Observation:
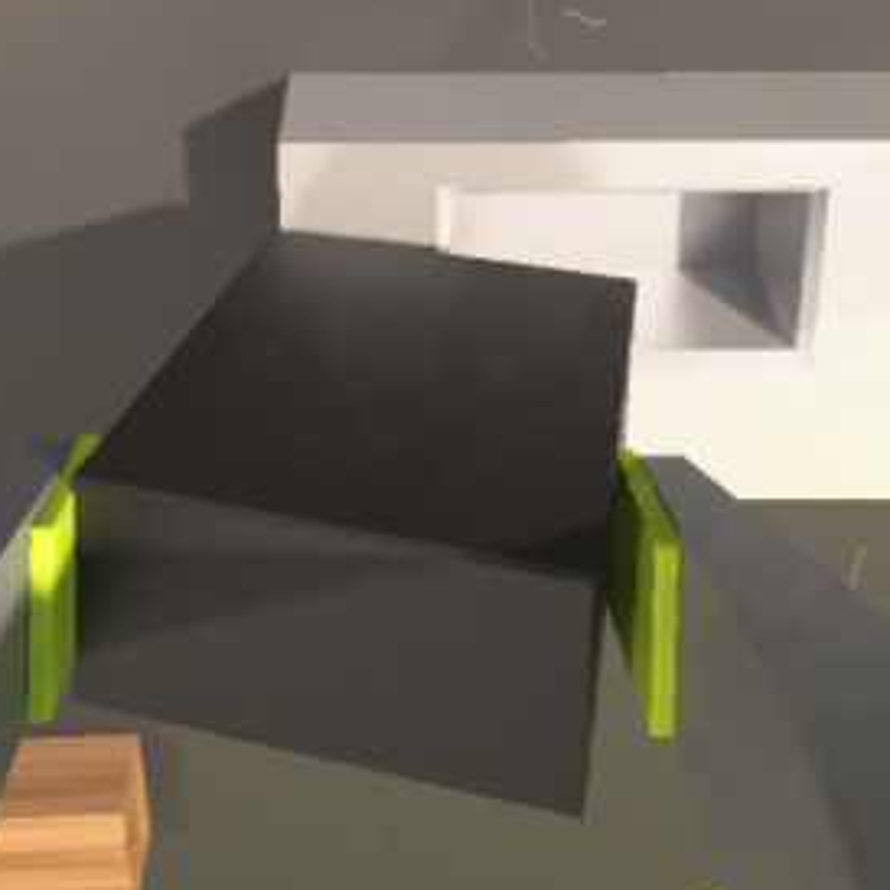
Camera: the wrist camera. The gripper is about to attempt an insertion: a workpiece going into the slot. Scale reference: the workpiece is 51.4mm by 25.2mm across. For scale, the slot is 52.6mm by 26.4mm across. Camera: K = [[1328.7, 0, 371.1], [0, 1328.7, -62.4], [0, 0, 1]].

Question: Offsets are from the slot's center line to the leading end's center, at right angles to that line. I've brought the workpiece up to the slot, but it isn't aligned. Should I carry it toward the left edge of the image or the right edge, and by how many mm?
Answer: The right edge, 27.3 mm
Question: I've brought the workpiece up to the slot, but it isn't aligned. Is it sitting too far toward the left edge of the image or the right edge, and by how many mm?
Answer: The left edge, 27.3 mm
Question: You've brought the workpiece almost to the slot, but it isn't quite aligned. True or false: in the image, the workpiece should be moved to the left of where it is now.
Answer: False
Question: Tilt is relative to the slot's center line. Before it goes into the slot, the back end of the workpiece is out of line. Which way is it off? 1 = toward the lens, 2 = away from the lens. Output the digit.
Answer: 1
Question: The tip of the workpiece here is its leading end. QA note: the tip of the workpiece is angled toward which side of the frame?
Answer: Right
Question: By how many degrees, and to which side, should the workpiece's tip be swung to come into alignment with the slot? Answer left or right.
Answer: 12 degrees, left
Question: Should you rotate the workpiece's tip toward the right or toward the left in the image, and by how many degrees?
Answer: Toward the left, 12°
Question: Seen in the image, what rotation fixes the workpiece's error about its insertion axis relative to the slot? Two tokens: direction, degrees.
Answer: anticlockwise 2
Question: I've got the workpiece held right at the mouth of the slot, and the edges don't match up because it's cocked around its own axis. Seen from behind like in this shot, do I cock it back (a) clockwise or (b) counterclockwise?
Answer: b
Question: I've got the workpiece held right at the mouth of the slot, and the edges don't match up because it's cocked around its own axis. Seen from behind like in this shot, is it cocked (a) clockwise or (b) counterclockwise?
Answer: a
